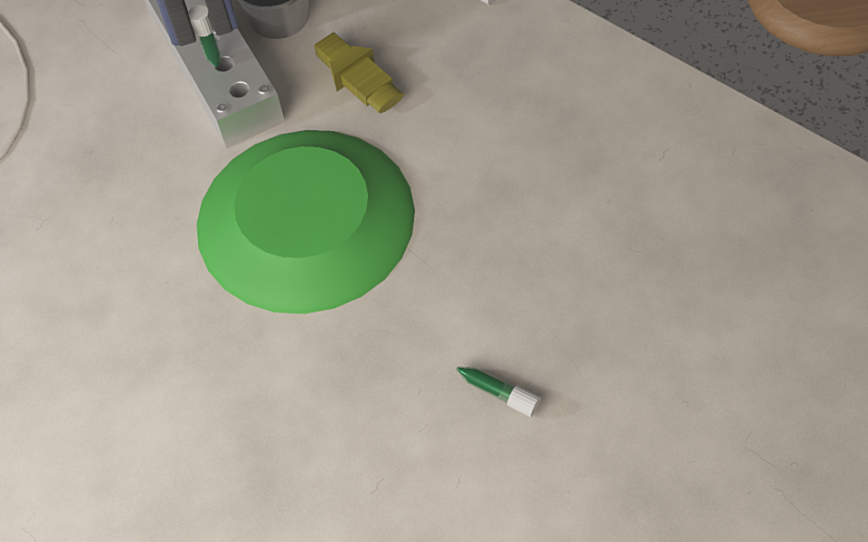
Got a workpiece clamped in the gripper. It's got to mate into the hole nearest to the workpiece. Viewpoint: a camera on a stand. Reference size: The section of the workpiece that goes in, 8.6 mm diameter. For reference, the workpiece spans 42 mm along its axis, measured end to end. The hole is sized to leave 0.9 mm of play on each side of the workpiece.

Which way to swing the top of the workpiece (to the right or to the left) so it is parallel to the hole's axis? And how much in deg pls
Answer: 0.9 deg right

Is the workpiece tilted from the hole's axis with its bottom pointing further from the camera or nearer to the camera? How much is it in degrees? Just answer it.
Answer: 0.4 deg further

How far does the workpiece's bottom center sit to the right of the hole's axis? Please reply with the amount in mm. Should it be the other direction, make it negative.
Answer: -4.0

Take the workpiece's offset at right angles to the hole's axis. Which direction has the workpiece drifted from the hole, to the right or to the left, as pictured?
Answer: It has drifted to the left.
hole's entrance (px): (223, 63)
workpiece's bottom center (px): (216, 65)
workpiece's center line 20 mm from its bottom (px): (208, 41)
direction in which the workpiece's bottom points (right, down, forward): [0.06, 0.50, 0.87]

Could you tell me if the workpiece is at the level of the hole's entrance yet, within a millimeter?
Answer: yes
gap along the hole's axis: 0.2 mm
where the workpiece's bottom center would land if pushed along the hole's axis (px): (216, 65)
